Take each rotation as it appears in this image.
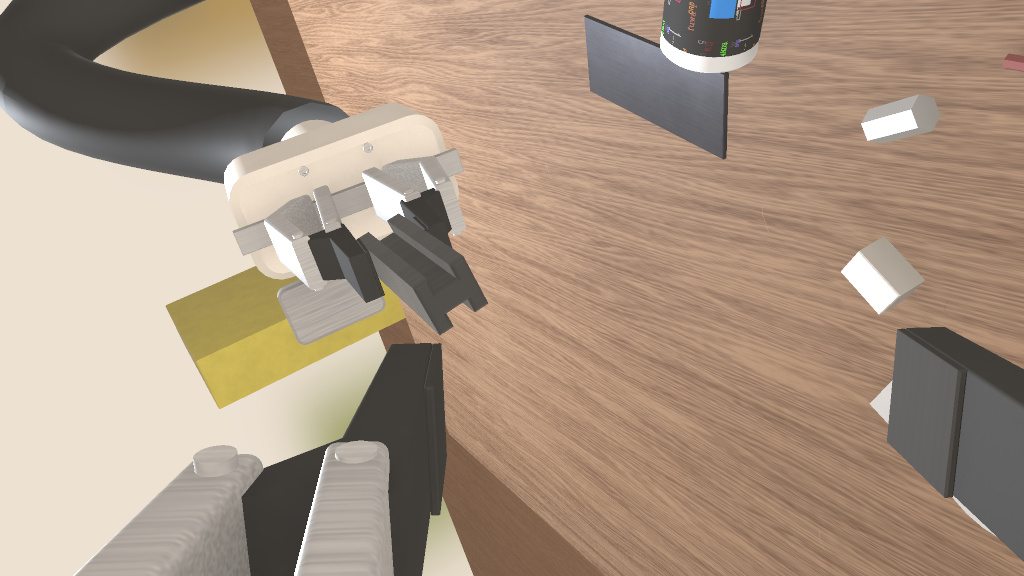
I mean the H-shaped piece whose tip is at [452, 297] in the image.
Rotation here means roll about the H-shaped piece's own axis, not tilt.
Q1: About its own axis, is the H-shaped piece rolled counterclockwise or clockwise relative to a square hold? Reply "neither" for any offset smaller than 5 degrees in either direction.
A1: Counterclockwise

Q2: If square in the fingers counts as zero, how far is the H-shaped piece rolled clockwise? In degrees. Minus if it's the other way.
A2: -9
